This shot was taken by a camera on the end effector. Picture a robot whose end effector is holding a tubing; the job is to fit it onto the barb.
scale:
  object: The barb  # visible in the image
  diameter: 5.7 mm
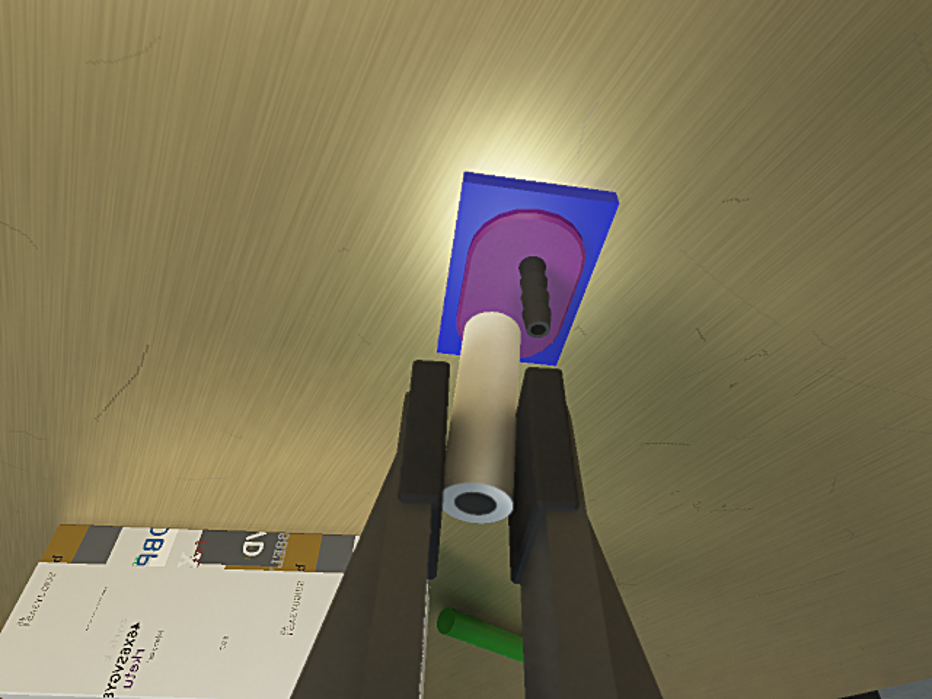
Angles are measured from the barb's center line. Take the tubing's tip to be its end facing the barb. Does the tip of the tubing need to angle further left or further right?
Further left
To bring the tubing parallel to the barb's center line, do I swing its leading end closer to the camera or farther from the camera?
Closer
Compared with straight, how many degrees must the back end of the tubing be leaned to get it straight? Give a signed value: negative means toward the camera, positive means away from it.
+3°
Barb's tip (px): (538, 329)
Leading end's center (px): (492, 332)
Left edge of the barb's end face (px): (526, 330)
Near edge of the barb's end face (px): (538, 321)
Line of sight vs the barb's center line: 45°
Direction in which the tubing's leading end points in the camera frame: [0.10, -0.69, 0.72]
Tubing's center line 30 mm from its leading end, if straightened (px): (494, 474)
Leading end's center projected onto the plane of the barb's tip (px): (492, 330)
